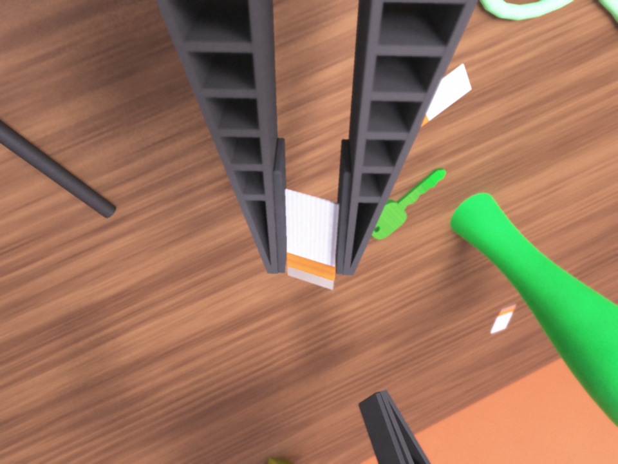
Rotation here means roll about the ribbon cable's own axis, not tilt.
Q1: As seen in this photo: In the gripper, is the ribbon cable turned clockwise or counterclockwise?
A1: clockwise
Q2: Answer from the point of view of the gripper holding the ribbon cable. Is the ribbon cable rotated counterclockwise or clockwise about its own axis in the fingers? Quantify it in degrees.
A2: 22° clockwise
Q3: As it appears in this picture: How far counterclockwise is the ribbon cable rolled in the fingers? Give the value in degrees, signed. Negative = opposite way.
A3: -22
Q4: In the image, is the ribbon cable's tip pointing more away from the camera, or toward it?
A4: away
